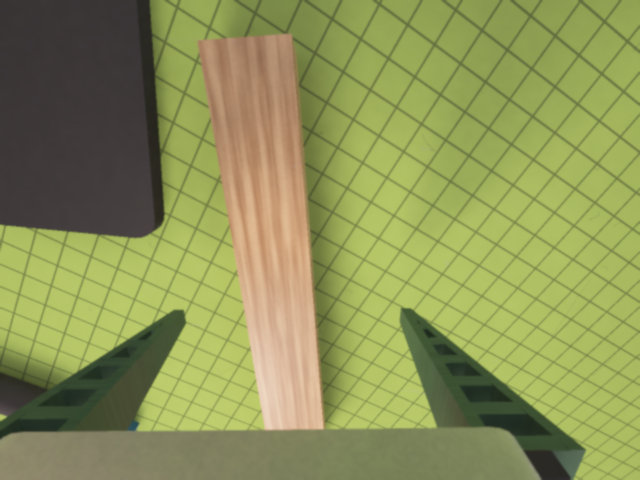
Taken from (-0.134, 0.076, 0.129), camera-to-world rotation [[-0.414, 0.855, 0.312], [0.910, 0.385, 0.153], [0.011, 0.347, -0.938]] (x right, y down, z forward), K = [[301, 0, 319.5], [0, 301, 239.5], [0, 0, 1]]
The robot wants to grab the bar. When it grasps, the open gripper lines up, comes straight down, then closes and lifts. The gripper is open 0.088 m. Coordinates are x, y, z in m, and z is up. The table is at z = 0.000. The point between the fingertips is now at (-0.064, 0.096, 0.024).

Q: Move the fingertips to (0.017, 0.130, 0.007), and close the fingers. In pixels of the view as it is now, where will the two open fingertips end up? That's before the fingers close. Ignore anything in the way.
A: (216, 430) and (371, 428)

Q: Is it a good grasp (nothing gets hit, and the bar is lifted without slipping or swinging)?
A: Yes

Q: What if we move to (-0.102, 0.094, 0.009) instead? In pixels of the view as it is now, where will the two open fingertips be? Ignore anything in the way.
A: (218, 222) and (429, 221)
